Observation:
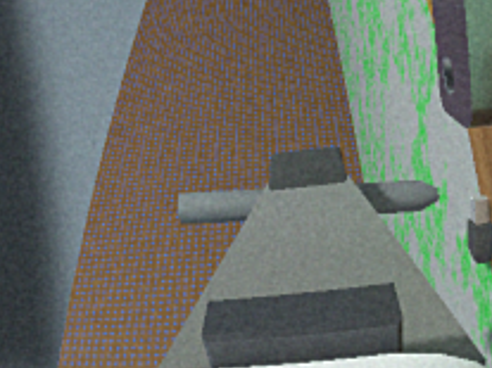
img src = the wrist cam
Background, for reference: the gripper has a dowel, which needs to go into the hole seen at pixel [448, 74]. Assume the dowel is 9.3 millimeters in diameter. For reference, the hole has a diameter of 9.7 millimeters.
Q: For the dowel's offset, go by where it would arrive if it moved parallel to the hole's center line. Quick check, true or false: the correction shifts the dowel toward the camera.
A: True
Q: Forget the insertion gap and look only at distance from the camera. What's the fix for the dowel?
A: Move it toward the camera.
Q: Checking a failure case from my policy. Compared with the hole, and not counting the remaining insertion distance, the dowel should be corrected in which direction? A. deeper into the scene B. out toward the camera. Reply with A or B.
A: B
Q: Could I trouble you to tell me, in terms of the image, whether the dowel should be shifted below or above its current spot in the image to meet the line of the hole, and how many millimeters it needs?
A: Above, 33 mm
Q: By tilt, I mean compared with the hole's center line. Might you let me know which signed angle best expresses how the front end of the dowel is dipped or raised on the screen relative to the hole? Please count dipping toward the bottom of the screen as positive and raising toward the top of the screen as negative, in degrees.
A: +3°
